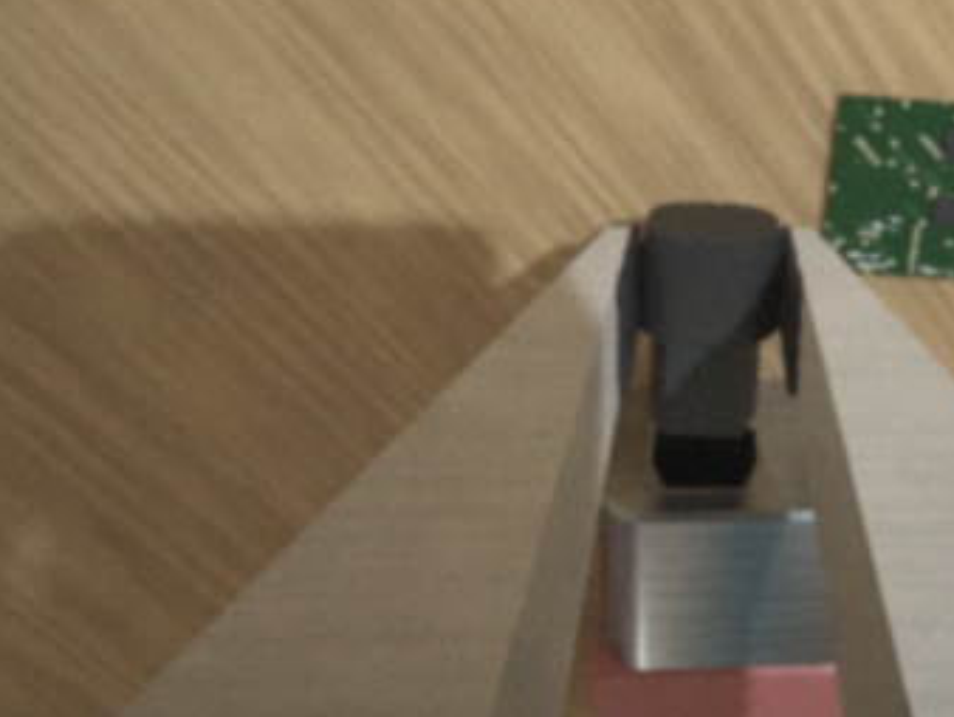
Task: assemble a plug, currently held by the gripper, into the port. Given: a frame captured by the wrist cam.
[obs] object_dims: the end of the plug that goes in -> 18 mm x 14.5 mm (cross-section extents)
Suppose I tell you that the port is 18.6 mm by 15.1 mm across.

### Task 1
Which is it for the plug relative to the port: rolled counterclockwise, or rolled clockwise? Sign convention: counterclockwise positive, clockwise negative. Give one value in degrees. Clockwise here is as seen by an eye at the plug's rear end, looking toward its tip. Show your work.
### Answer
Across its tip, its midline runs from [648, 407] to [755, 411]
Matched to the port, that would run from [648, 407] to [755, 411]
So it's rolled about 0°
So: 0
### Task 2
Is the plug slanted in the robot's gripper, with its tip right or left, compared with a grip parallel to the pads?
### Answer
Left
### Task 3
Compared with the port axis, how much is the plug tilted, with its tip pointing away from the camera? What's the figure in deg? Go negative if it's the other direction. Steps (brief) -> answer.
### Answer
If it were straight, the plug would be seen about 53° from end-on
It's seen about 56° from end-on
Its rear end leans 56 - 53 = 3° away from the camera, so its tip points towards the camera
So: -3
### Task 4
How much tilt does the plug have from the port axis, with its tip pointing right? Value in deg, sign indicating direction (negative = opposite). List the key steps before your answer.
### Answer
Tip at [702, 409]
30 mm back along its center line: [712, 243]
If it were straight, that would be at [704, 247]
The difference has a component of 8.0 px right
At about 6.25 px/mm, that's 8.0 / 6.25 = 1.3 mm
Its rear end leans asin(1.3 / 30) = 2° that way, so its tip points left
So: -2
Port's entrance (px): [704, 456]
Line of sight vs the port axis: 50°
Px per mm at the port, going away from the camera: 4.0
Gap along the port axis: 11.4 mm
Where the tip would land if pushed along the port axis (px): [701, 466]
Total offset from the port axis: 2.4 mm
